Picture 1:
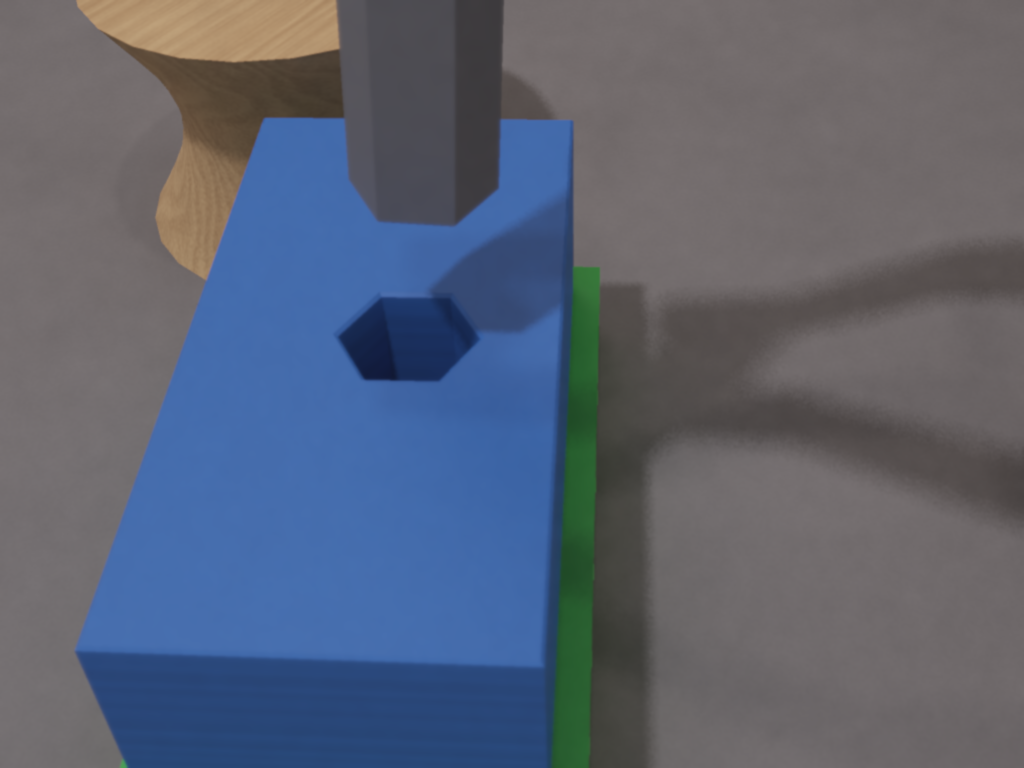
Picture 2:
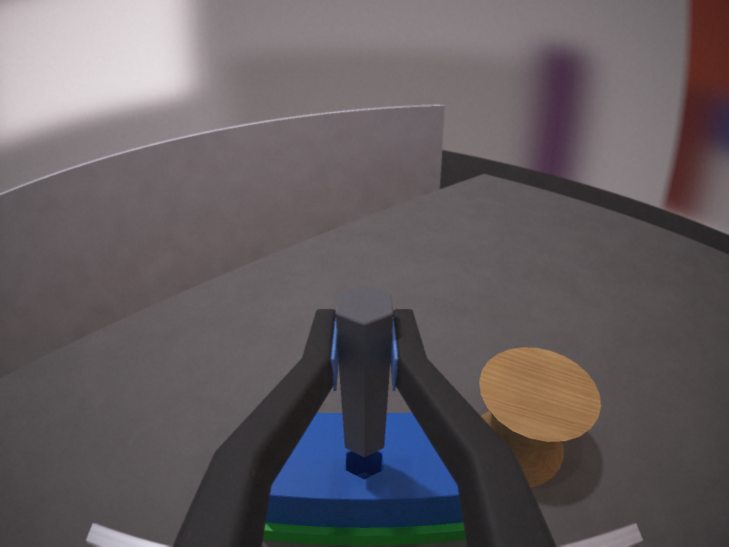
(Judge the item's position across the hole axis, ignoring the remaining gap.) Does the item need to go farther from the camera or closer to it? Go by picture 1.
Farther from the camera, by 0.7 mm.

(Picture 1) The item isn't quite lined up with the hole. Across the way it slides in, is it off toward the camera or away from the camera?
toward

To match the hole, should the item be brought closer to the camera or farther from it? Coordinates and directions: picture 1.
Farther

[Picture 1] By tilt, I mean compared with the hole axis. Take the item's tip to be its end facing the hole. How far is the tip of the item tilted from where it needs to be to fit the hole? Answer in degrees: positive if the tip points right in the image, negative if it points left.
-3°

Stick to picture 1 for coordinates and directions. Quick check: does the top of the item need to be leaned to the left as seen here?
Yes.

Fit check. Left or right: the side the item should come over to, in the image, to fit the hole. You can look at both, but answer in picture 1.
Left

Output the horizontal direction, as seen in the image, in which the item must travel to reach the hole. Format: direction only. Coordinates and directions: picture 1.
left
